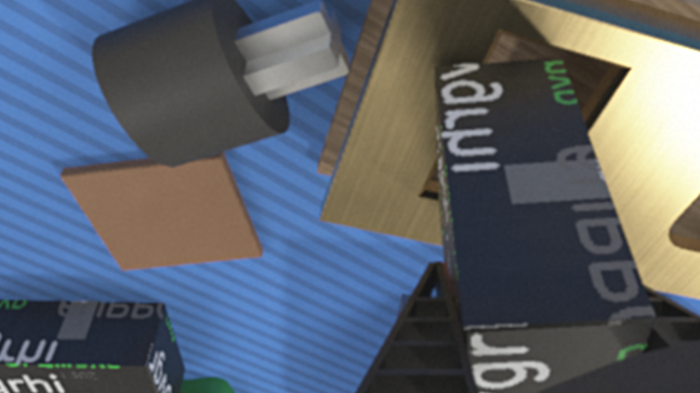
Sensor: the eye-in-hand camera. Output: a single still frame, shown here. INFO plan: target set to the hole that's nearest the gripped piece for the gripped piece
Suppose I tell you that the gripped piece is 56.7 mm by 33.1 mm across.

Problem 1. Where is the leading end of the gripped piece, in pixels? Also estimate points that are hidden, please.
[493, 143]

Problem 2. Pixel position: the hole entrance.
[515, 137]

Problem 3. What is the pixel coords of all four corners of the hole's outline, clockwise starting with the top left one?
[503, 38], [622, 71], [526, 216], [425, 193]

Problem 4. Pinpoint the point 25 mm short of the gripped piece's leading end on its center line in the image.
[505, 203]

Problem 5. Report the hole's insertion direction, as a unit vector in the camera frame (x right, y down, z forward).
[0.00, -0.70, 0.71]

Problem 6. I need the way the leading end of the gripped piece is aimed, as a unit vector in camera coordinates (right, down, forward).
[0.00, -0.70, 0.71]

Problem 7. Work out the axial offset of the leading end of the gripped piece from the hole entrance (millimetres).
1.6

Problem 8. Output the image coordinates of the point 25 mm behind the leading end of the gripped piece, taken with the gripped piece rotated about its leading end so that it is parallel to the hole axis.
[505, 203]

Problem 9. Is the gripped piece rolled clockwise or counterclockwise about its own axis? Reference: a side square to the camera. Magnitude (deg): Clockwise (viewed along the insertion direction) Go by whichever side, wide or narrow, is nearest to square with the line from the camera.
10° clockwise

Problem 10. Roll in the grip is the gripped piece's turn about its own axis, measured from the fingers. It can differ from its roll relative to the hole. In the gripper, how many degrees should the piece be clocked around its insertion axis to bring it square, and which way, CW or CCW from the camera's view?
5° CW

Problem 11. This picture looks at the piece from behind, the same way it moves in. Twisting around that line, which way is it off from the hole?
Counterclockwise.

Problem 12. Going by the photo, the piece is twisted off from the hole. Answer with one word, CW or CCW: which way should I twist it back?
CW
